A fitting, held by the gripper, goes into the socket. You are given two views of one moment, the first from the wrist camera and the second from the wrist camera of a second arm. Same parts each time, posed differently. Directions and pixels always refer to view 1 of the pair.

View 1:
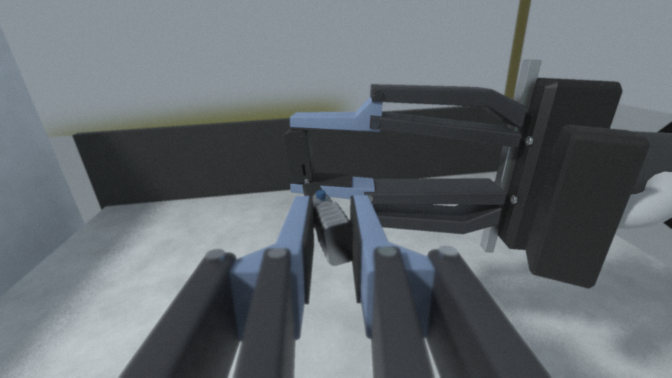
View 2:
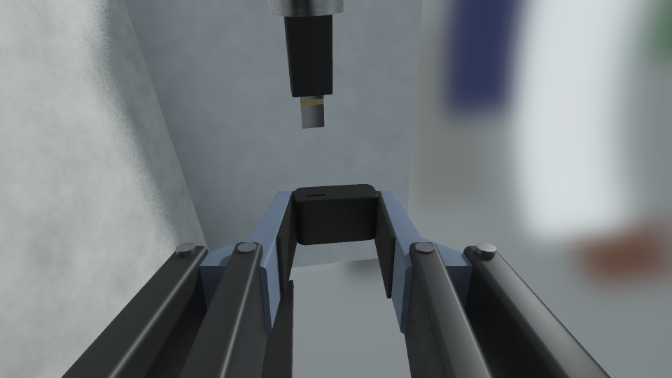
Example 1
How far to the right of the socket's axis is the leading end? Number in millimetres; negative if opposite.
4.2
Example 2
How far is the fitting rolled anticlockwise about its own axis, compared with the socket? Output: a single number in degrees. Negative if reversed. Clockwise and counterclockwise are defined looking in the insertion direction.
1.7
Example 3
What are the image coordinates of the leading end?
[306, 185]
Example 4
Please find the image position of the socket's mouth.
[303, 170]
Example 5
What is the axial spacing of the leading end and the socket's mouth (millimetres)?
25.7 mm

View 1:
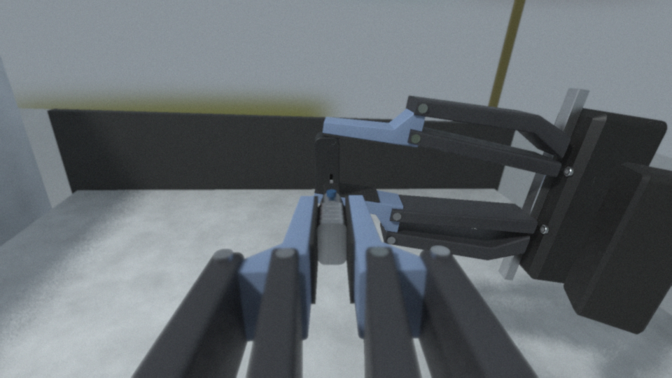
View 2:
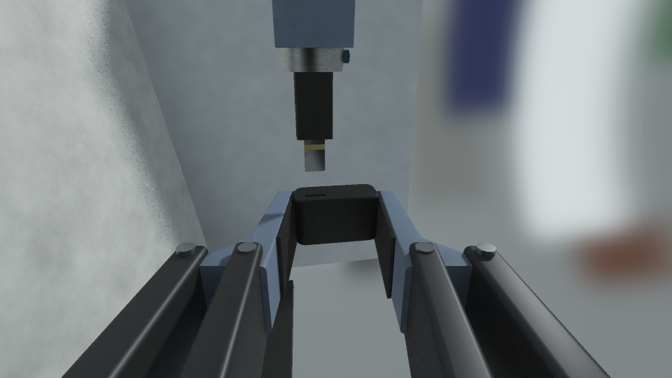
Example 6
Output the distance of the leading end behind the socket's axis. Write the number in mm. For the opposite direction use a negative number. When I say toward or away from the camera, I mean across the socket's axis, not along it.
0.0
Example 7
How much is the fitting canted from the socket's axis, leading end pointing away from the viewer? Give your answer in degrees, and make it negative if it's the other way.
0.0
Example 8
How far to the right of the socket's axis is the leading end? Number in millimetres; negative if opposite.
0.0
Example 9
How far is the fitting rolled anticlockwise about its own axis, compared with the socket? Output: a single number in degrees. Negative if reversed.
0.0
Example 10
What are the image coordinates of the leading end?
[331, 186]
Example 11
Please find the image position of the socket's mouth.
[331, 180]
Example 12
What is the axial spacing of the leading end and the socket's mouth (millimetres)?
9.4 mm

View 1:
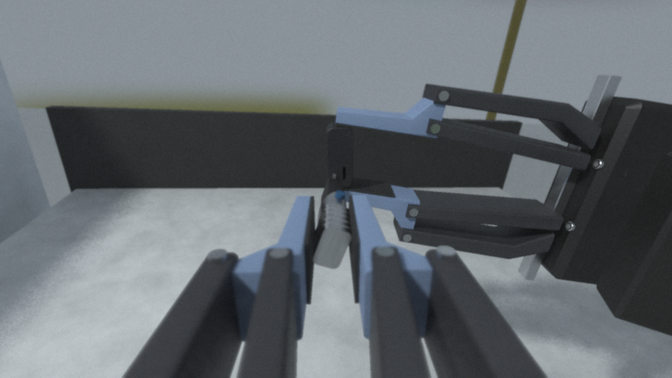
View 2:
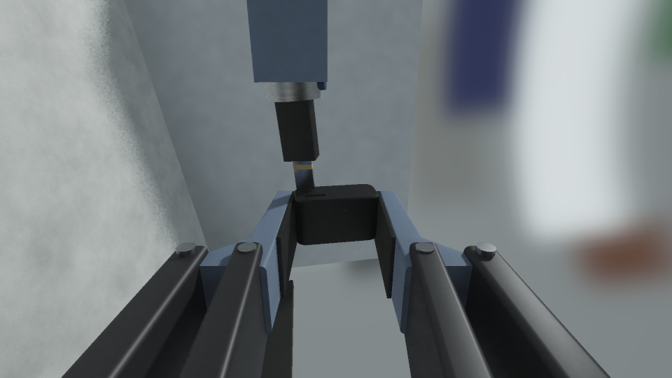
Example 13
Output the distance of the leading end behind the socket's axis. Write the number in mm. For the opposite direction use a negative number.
2.6
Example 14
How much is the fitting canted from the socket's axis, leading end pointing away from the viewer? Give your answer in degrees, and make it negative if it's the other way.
-5.1
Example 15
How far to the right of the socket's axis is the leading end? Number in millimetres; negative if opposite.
-6.3
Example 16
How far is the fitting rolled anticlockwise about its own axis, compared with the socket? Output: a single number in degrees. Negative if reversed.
-19.1
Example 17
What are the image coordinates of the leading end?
[332, 179]
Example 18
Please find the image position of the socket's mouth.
[344, 173]
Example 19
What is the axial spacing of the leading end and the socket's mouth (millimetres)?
0.5 mm

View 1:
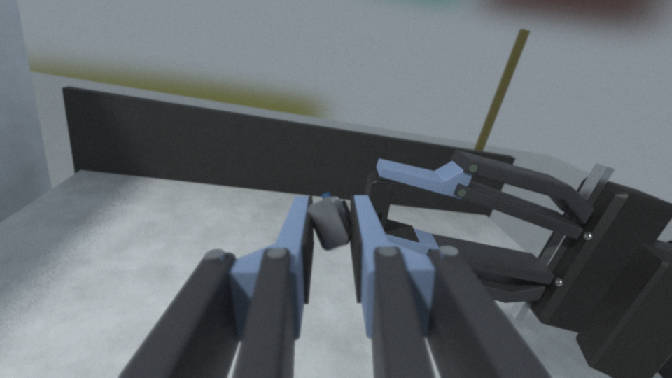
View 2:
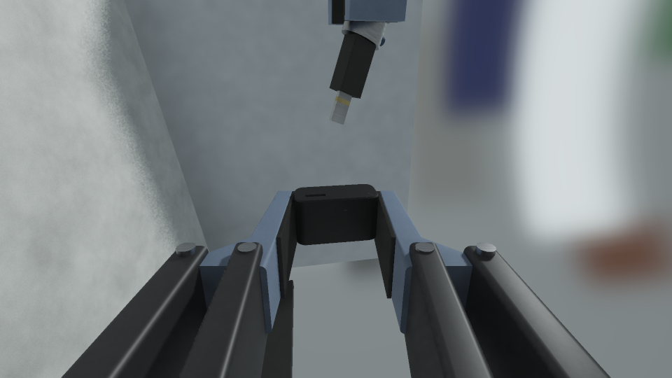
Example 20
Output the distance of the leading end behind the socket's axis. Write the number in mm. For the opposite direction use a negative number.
-18.7
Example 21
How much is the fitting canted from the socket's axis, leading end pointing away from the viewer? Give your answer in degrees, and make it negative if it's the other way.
21.2
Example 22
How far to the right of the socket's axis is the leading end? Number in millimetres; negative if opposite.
-17.9
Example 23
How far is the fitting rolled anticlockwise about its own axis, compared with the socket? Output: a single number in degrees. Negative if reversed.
31.1
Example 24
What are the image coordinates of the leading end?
[345, 211]
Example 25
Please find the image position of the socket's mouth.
[380, 218]
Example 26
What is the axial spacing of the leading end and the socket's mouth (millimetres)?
21.1 mm

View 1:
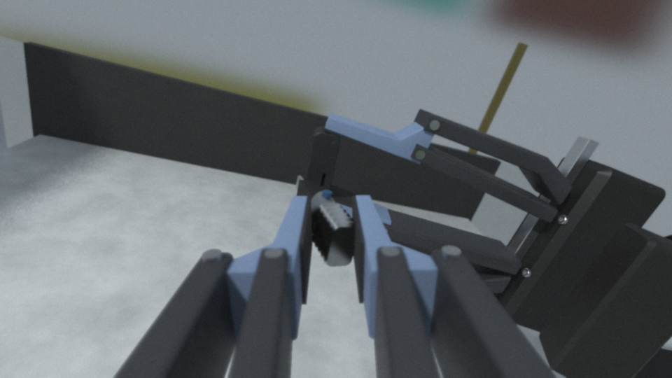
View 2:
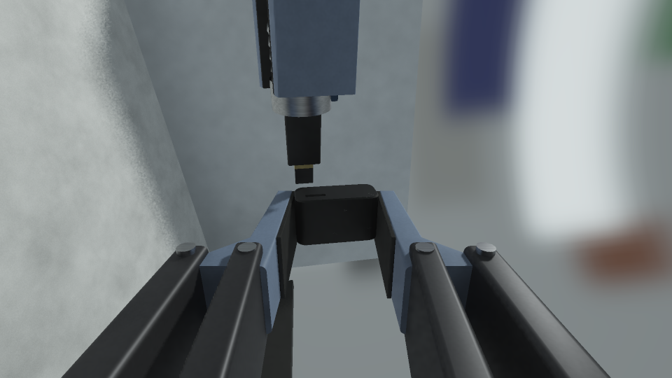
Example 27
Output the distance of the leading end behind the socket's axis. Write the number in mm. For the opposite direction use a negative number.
3.0
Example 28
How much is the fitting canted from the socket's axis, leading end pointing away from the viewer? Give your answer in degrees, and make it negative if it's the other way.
-1.1
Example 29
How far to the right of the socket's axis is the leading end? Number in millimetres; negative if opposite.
-12.1
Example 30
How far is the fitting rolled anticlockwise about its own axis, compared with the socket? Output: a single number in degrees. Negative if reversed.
0.3
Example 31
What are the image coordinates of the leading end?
[298, 181]
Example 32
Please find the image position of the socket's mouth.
[323, 180]
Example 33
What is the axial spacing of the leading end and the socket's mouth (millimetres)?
0.5 mm

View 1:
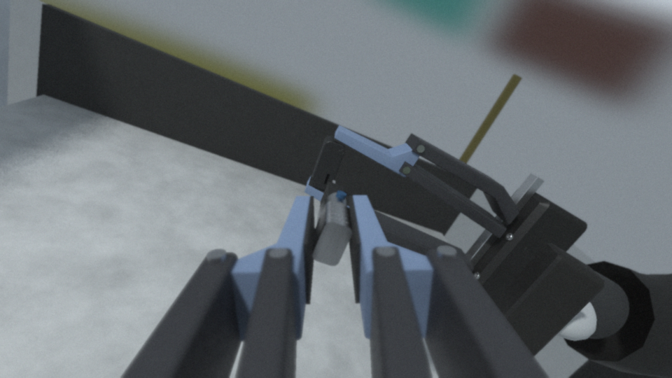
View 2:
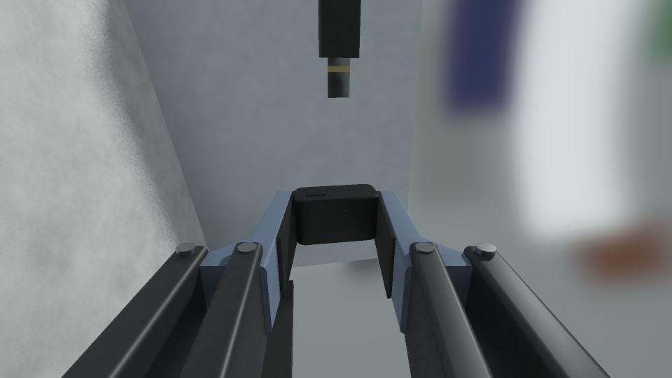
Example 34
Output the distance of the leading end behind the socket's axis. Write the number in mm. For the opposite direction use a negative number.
-7.6
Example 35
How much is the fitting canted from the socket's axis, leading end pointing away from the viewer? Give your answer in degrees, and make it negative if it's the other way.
0.0
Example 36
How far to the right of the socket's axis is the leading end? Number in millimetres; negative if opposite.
2.6
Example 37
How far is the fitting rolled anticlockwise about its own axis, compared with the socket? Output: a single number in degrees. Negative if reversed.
-1.4
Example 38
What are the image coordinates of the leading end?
[331, 186]
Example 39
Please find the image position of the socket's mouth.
[326, 179]
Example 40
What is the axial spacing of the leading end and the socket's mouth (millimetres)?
33.9 mm
